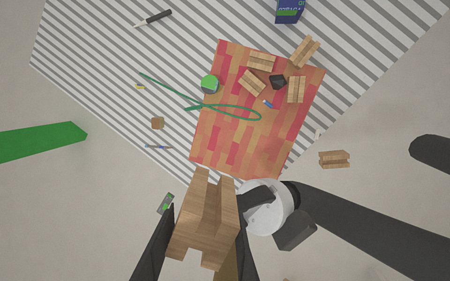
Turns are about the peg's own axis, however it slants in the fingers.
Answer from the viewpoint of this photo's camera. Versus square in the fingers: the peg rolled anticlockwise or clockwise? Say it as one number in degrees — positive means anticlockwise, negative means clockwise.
-19
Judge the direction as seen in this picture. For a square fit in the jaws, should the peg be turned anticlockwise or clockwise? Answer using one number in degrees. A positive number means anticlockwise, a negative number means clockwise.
19
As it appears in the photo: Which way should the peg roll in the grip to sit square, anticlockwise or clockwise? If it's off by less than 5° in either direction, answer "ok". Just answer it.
Anticlockwise
